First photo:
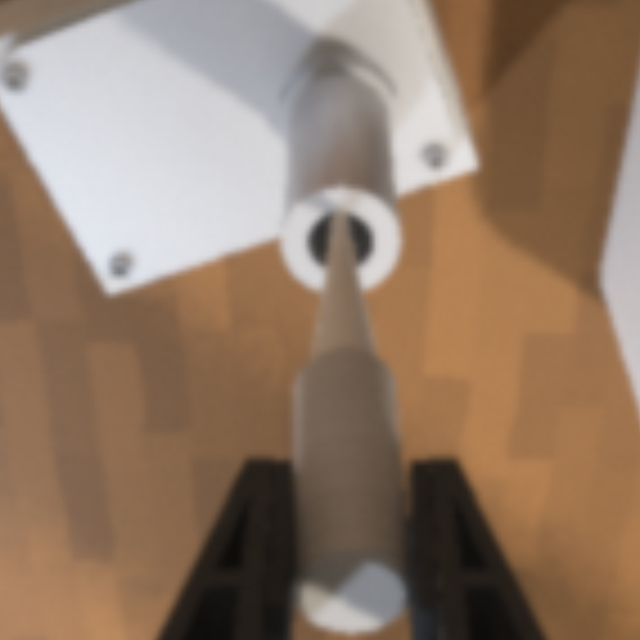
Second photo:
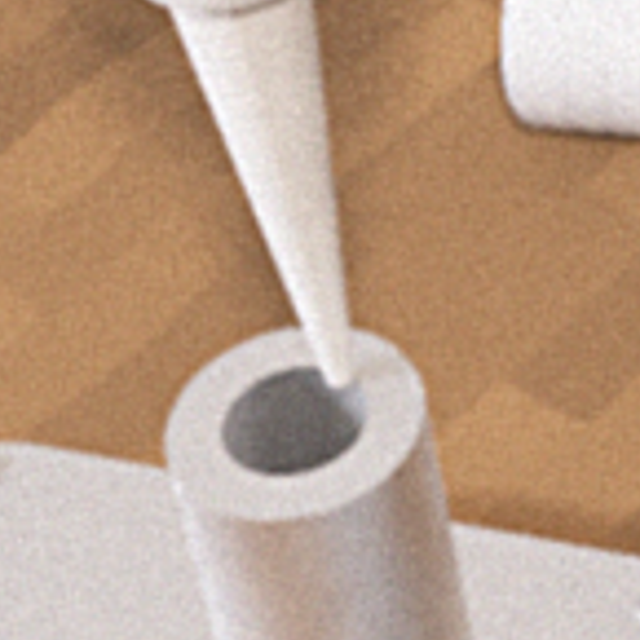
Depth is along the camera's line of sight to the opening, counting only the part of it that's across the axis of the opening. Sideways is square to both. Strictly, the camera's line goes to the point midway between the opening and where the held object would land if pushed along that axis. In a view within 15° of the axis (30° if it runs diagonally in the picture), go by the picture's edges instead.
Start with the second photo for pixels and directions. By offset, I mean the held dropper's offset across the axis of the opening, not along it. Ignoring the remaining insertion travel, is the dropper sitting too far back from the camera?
Yes.
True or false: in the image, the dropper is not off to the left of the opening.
True
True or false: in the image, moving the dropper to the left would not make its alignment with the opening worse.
True
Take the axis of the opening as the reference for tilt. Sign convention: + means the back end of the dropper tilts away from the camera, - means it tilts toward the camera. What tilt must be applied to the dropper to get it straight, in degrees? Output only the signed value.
+2
